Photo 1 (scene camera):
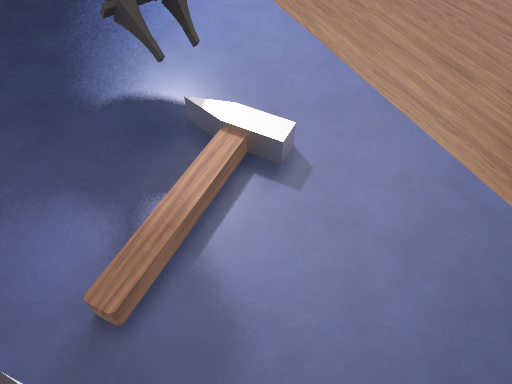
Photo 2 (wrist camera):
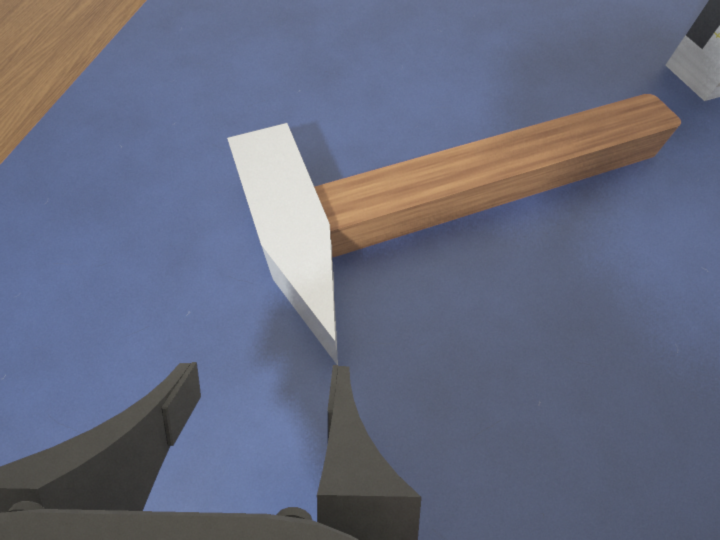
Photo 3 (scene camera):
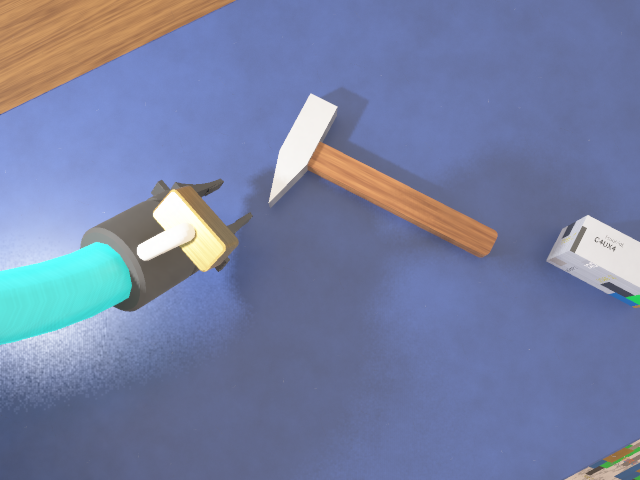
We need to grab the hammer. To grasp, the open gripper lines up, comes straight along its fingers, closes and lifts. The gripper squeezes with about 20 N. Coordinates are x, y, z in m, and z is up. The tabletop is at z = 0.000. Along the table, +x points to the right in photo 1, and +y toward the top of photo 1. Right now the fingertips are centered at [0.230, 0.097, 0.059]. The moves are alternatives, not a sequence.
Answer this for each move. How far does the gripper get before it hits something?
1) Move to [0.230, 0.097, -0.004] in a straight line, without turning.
About 0.055 m
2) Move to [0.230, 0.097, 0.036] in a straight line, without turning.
All the way
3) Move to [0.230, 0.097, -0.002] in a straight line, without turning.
About 0.056 m
